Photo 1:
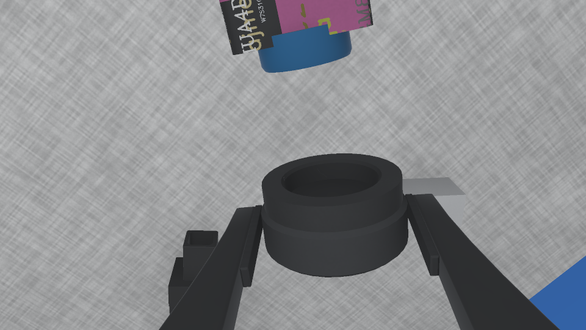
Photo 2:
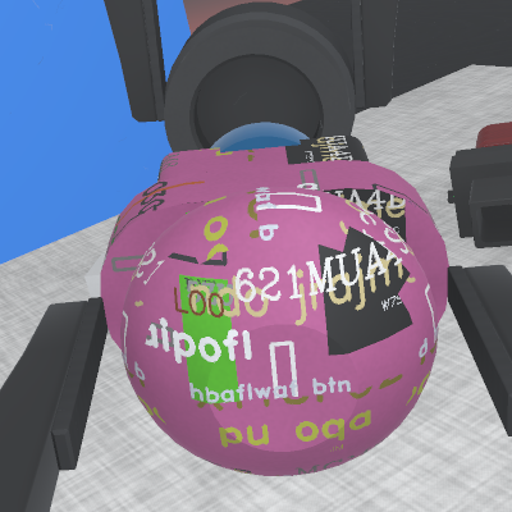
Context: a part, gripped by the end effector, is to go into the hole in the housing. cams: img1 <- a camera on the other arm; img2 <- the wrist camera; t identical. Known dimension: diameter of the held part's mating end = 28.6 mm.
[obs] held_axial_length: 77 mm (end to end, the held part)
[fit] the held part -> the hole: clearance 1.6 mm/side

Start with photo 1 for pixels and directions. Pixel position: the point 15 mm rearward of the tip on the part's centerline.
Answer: (297, 11)
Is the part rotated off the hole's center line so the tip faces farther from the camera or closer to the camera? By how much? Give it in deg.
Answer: Farther, 1°
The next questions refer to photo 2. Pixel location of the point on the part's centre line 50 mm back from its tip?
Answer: (274, 295)
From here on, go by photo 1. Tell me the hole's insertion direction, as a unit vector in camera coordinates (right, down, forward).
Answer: [0.10, 0.94, 0.34]
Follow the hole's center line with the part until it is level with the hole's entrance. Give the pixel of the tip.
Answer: (317, 175)
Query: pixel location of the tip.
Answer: (307, 61)
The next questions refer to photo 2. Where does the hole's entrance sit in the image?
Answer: (255, 119)
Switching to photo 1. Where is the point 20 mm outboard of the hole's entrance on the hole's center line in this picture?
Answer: (326, 118)
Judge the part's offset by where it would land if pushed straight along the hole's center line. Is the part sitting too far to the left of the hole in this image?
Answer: Yes
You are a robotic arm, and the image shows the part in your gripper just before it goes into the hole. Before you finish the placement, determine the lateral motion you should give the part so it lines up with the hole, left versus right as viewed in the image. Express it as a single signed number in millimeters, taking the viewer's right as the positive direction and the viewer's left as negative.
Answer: +4 mm
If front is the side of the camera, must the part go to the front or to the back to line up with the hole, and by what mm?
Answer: To the front, 2 mm.
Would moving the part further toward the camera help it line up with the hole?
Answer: Yes
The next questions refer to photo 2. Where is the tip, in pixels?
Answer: (263, 184)
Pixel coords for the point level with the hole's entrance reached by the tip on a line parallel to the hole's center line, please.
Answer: (274, 125)
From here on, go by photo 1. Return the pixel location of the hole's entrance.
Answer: (330, 176)
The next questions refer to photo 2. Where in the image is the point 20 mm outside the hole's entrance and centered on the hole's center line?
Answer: (249, 147)
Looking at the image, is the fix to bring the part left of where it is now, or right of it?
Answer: The fix is to bring it left.
